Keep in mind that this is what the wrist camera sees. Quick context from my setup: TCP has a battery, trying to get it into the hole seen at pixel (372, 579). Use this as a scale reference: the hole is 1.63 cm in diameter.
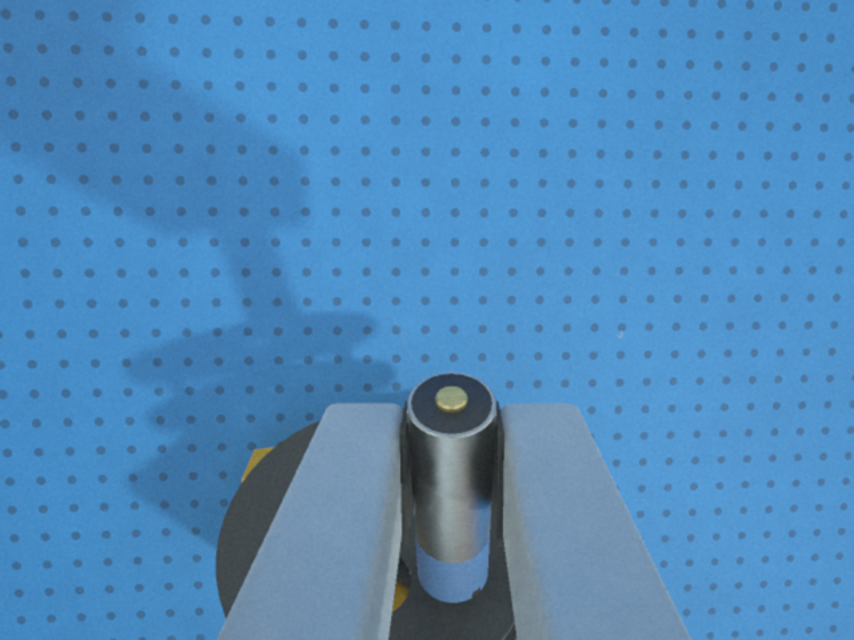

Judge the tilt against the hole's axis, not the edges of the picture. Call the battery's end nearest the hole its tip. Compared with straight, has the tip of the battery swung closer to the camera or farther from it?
closer
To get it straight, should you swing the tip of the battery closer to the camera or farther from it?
farther
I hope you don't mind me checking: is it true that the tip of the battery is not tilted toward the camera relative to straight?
No
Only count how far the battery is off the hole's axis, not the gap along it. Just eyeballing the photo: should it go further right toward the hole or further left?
It should go further left.
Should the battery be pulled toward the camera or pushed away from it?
pushed
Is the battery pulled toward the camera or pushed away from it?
pulled
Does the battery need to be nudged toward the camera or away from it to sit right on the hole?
Away from it
